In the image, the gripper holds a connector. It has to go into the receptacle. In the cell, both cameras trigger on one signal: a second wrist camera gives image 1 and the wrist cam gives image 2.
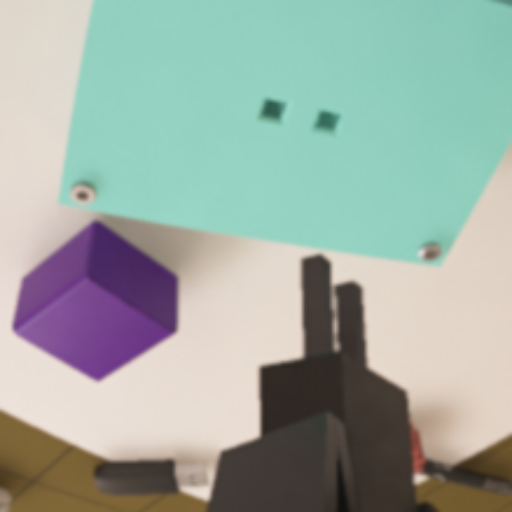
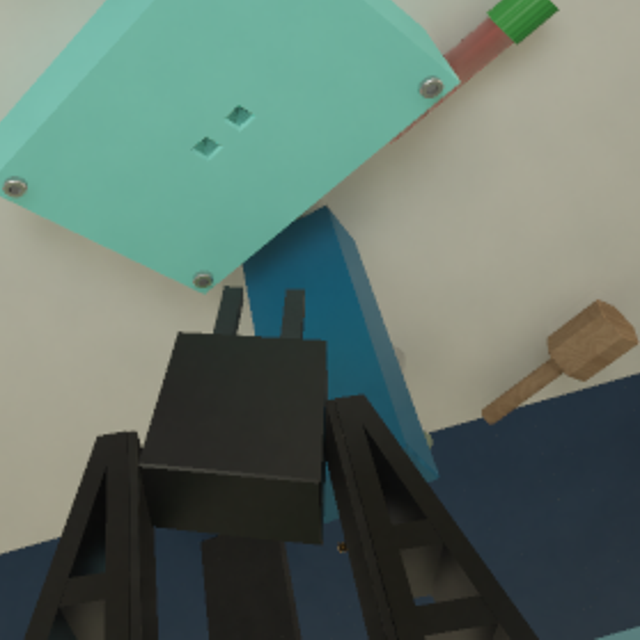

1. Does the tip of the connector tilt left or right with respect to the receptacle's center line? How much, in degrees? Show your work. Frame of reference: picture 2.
Tip at (264, 295)
30 mm back along its center line: (244, 422)
If it were straight, that would be at (295, 447)
The difference has a component of 45.8 px left
At about 6.35 px/mm, that's 45.8 / 6.35 = 7.2 mm
Its back end leans asin(7.2 / 30) = 14° that way, so its tip points right
=> right, 14 deg
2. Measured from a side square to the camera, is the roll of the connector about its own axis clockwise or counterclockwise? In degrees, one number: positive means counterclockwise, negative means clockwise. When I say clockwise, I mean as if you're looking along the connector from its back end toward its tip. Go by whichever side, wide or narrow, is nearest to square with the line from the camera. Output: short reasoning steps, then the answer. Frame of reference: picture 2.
Across its tip, its midline runs from (224, 293) to (305, 297)
Square to the camera, that would run from (225, 287) to (304, 302)
So it's rolled about 10° counterclockwise
=> 10
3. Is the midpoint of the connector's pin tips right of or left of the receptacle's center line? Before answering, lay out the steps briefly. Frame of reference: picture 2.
Tip at (264, 295), receptacle at (223, 133)
Gap along the axis ≈ 48.2 mm
Pushed straight in, it lands at (232, 138)
Its miss has a component of 8.3 px right
Scale that way ≈ 4.06 px/mm
Offset = 8.3 / 4.06 = 2.0 mm
=> right
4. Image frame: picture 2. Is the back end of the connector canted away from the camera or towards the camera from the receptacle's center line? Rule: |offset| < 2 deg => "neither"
towards
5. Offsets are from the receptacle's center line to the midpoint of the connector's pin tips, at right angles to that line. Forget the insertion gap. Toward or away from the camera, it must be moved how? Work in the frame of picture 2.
Toward the camera
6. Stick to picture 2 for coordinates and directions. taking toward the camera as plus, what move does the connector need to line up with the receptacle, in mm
+2.0 mm
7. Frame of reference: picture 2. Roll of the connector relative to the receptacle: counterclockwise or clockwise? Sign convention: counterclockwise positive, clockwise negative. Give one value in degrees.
-43
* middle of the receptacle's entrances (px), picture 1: (301, 116)
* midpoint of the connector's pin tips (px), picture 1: (332, 273)
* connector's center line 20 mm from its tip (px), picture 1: (338, 392)
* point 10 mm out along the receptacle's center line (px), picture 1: (306, 145)
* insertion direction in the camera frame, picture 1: [-0.12, -0.58, 0.81]
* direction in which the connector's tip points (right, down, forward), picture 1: [-0.04, -0.82, 0.58]
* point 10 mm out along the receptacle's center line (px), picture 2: (228, 160)
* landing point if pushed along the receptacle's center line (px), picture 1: (304, 105)
